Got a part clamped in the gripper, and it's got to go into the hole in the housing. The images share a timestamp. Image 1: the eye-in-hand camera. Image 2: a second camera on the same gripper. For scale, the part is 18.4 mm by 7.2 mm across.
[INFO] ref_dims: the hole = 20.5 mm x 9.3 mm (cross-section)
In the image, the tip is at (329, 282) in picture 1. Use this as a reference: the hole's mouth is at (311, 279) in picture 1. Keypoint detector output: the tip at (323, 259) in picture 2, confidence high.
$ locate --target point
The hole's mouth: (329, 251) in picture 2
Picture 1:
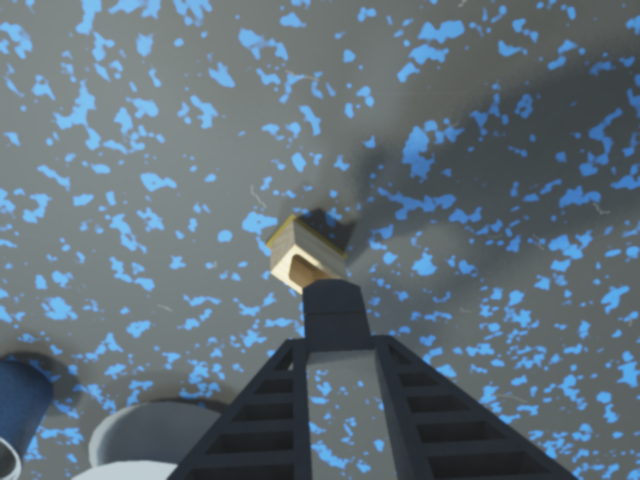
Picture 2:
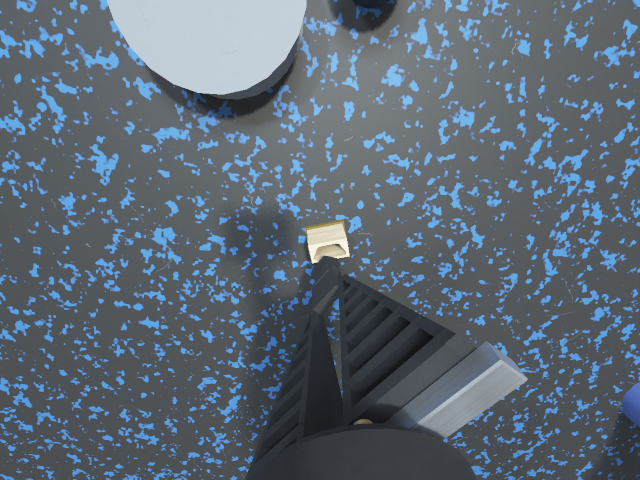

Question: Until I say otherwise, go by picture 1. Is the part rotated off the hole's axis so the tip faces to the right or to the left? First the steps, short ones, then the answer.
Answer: Tip at (329, 282)
30 mm back along its center line: (336, 334)
If it were straight, that would be at (339, 331)
The difference has a component of 3.5 px to the left
At about 3.59 px/mm, that's 3.5 / 3.59 = 1.0 mm
Its rear end leans asin(1.0 / 30) = 2° that way, so its tip points to the right
Final answer: Right
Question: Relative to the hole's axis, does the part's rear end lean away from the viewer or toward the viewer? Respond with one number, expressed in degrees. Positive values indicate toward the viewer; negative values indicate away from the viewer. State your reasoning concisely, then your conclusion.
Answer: If it were straight, the part would be seen about 28° from end-on
It's seen about 29° from end-on
Its rear end leans 29 - 28 = 1° away from the viewer, so its tip points toward the viewer
Final answer: -1
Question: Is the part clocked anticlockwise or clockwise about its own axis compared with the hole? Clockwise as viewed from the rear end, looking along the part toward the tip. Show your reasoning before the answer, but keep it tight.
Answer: Across its tip, its midline runs from (317, 283) to (340, 282)
Matched to the hole, that would run from (320, 276) to (337, 288)
So it's rolled about 41° anticlockwise
Final answer: Anticlockwise
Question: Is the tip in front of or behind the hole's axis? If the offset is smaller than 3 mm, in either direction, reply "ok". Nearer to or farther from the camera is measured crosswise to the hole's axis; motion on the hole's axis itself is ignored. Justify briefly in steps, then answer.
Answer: Picture 1: tip at (329, 282), hole at (311, 279)
Picture 2: tip at (323, 259), hole at (329, 251)
Let g be the gap along the axis, d the offset away from picture 1's camera, and s the offset to the right in picture 1
s ≈ 5.6 mm
In picture 1 it looks 2.0 mm out along the axis: 0.45 g + 0.89 d - 0.03 s = 2.0
In picture 2 it looks 4.2 mm out along the axis: 0.5 g - 0.56 d + 0.66 s = 4.2
Solving: g = 2.4 mm, d = 1.2 mm
Final answer: ok
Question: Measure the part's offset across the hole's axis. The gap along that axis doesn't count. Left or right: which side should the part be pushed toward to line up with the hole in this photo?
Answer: left
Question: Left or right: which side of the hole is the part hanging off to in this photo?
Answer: right
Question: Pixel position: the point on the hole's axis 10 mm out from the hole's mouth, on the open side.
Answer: (313, 293)
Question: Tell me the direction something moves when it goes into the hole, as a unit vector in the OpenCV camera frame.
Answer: [-0.08, -0.39, 0.92]
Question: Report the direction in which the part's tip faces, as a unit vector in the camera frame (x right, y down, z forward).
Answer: [-0.05, -0.42, 0.91]
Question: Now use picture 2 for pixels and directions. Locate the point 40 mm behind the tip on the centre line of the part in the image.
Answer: (328, 298)
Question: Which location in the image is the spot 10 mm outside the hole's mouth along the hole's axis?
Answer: (330, 259)
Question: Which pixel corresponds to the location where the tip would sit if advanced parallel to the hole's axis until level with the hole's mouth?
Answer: (322, 257)
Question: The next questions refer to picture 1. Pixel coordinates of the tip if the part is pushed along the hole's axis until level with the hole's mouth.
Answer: (328, 279)
